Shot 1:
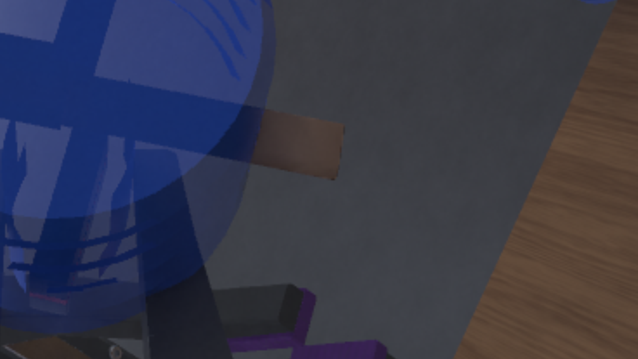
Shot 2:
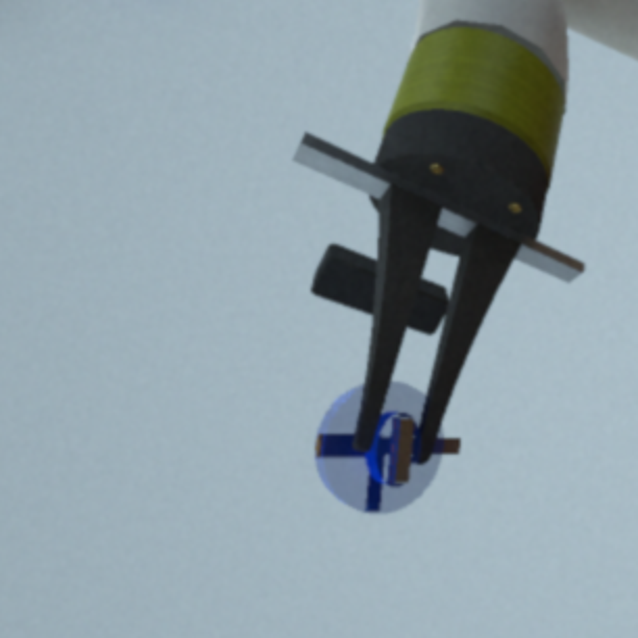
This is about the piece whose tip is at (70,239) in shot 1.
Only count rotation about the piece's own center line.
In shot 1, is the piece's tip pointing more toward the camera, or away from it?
Away
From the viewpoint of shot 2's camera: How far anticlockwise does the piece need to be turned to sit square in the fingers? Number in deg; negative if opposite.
-14
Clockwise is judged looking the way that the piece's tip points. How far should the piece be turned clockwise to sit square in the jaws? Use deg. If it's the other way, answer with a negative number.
-14
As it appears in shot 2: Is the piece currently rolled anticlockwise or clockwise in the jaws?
Anticlockwise
